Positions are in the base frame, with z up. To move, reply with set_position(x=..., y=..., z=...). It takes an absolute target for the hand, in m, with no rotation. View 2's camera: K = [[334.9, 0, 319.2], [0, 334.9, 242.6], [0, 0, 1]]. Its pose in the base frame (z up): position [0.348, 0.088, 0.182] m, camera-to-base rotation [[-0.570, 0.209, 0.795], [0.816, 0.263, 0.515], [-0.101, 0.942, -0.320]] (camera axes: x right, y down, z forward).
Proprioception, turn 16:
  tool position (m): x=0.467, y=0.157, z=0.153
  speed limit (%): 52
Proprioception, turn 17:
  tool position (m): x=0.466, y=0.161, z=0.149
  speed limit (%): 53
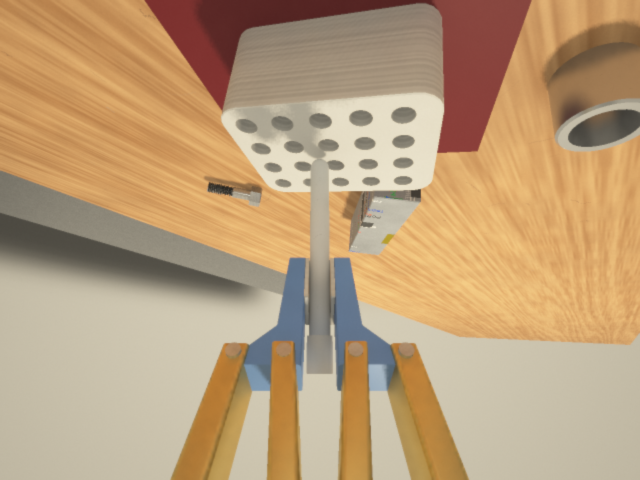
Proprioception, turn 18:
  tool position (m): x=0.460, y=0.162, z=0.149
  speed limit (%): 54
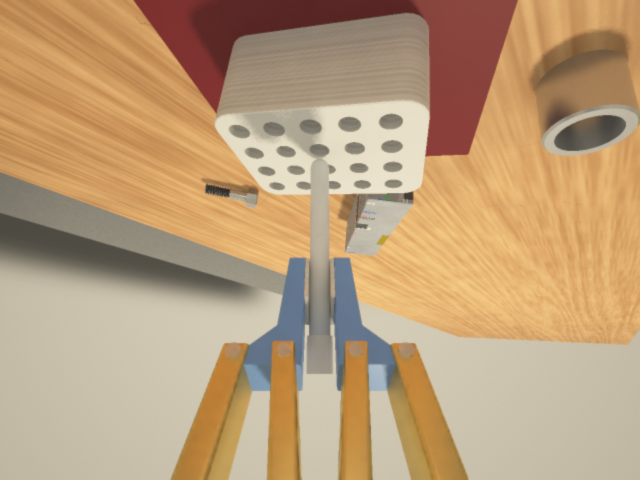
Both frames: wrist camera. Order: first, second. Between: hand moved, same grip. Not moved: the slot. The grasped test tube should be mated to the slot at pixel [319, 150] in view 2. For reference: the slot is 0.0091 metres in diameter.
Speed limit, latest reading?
54%
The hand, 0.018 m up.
set_position(x=0.460, y=0.162, z=0.167)
